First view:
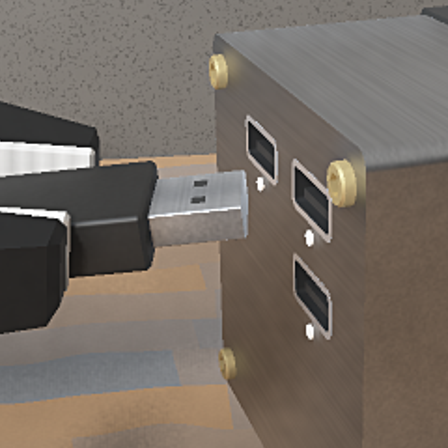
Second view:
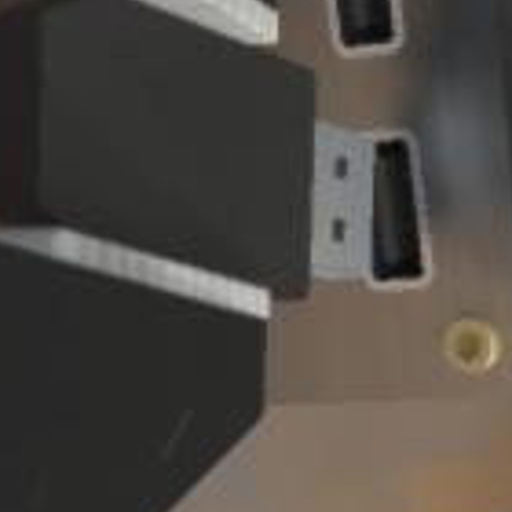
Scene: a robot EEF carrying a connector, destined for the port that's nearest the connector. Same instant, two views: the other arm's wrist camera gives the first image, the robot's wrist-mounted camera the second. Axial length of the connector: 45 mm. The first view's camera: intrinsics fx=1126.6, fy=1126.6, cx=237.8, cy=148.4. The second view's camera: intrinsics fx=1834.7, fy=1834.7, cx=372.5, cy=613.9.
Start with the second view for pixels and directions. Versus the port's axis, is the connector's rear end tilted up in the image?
yes
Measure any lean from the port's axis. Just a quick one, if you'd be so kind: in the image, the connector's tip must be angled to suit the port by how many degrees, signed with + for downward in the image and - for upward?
-19.2°
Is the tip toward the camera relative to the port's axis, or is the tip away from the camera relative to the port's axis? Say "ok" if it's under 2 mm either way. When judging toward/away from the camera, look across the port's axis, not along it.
ok
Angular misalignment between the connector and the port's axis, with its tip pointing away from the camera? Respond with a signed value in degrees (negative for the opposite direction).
-0.2
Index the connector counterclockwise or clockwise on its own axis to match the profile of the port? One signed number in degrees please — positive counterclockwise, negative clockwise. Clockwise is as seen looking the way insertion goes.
1.4
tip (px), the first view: [245, 203]
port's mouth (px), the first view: [310, 199]
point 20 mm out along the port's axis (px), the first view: [159, 219]
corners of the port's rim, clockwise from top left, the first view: [294, 164], [328, 197], [328, 236], [294, 201]
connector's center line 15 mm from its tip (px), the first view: [130, 214]
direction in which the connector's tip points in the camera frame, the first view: [0.99, -0.11, -0.07]
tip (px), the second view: [351, 210]
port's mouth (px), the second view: [390, 211]
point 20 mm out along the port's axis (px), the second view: [296, 252]
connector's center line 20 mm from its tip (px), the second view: [221, 172]
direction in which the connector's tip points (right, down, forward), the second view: [0.51, -0.04, 0.86]
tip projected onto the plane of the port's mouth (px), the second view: [388, 194]
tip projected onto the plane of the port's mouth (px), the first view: [306, 194]
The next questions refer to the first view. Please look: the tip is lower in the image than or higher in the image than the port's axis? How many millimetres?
higher, 1 mm
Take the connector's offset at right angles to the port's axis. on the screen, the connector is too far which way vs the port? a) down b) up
b
